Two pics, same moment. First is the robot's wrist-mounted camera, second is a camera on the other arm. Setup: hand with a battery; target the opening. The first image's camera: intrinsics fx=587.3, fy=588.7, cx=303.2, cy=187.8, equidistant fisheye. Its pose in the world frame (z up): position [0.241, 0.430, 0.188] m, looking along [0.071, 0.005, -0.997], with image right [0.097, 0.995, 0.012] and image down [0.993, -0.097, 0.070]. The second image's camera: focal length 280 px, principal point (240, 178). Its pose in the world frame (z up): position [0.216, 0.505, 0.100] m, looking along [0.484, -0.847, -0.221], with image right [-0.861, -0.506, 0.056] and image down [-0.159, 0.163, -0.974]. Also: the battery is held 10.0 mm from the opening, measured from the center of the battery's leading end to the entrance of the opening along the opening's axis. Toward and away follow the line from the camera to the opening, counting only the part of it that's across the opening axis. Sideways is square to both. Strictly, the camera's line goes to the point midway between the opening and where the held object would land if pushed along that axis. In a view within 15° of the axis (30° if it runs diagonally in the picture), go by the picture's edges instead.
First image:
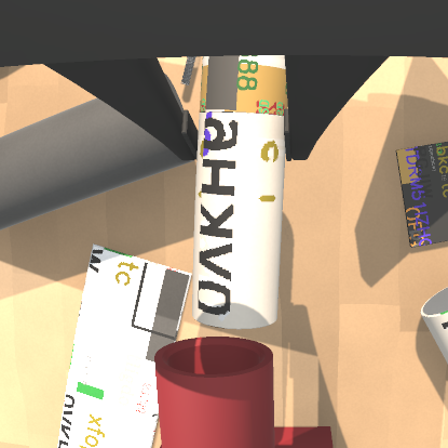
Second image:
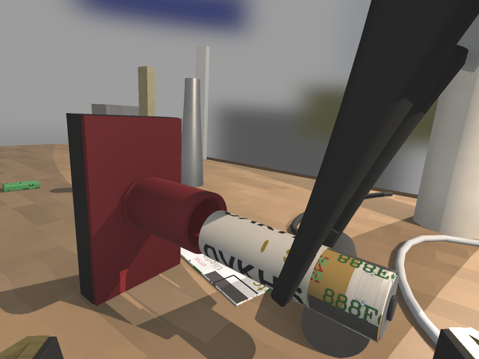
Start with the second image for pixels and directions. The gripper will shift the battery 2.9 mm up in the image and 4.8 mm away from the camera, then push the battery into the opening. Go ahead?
Not yet. Tilt the battery's rear end 3 degrees away from the camera, pivoting on its tip. Then make that move, and guide it straight in.
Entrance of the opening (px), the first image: (213, 355)
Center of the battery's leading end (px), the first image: (234, 317)
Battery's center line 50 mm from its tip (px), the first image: (243, 111)
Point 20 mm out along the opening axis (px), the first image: (211, 277)
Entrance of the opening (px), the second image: (207, 223)
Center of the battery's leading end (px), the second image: (215, 233)
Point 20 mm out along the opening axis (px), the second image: (241, 235)
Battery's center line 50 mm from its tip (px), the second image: (323, 279)
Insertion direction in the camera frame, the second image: [-0.81, -0.17, 0.56]
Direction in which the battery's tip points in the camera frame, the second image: [-0.77, -0.19, 0.60]
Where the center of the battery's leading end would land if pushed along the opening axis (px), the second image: (199, 226)
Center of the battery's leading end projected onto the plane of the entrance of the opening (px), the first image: (235, 355)
